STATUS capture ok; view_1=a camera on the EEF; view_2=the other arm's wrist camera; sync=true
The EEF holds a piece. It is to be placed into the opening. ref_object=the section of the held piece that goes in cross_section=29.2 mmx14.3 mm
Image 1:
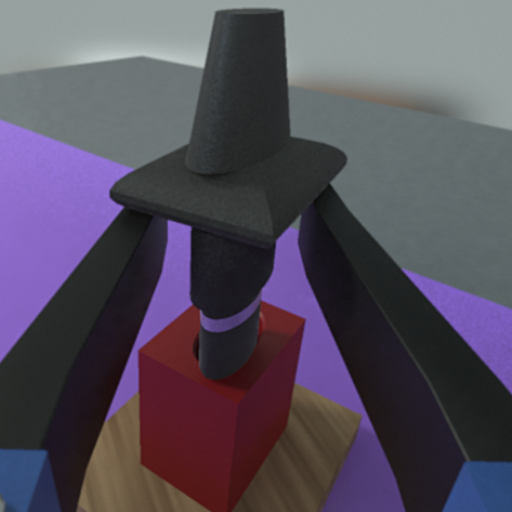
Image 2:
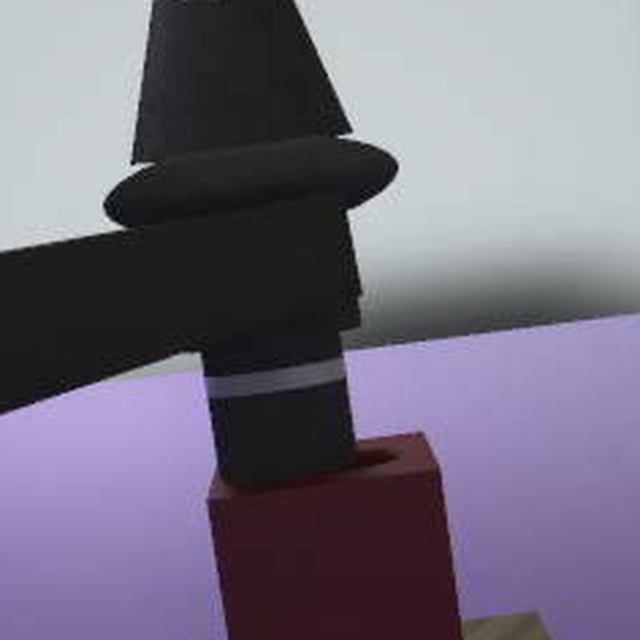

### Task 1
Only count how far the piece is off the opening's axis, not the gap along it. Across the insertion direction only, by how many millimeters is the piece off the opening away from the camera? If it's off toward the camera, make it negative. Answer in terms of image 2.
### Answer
-3.9 mm
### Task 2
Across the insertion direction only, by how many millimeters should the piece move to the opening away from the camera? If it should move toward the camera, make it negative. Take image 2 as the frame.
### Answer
+3.9 mm
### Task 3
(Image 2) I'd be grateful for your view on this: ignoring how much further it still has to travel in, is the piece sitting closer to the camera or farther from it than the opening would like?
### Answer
closer
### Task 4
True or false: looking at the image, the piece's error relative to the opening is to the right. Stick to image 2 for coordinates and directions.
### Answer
False
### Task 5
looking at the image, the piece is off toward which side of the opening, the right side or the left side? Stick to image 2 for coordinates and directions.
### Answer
the left side
